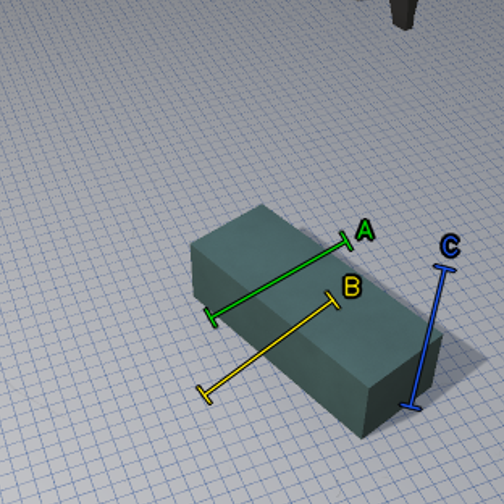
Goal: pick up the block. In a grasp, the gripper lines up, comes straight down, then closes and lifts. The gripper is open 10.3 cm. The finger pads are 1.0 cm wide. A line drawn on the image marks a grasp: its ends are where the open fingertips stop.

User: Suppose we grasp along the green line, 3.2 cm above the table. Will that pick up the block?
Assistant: Yes.
